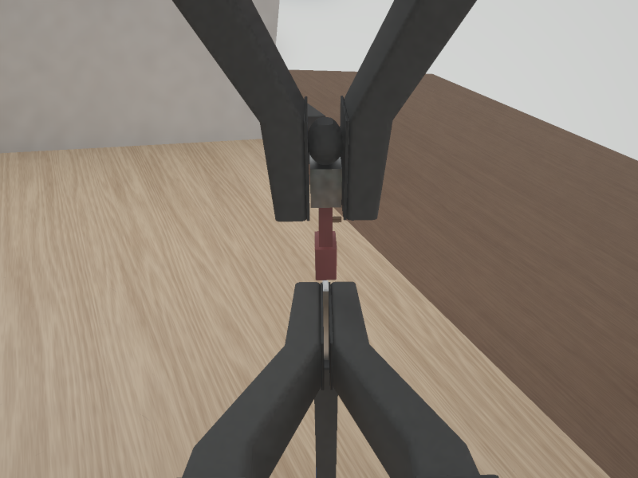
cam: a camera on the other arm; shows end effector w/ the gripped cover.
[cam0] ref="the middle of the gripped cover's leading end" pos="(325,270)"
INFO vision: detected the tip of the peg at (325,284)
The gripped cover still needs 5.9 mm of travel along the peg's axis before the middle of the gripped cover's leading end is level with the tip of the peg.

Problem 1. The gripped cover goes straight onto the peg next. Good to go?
Yes. It's lined up and straight, so push it straight on.
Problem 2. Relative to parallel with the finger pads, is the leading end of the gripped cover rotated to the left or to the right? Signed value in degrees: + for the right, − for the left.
0
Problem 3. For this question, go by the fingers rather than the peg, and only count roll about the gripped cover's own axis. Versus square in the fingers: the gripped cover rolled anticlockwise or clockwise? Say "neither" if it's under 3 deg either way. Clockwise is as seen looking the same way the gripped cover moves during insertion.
neither
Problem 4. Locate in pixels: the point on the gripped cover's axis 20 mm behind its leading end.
(325,218)
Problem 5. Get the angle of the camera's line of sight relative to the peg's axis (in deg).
50
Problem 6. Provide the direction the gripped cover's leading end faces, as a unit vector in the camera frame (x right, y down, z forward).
[0.01, 0.83, 0.56]
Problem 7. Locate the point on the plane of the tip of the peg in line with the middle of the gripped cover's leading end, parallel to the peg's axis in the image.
(325,284)
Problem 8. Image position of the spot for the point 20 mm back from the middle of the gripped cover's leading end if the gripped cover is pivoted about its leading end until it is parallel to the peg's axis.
(325,218)
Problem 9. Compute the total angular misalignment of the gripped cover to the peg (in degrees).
0
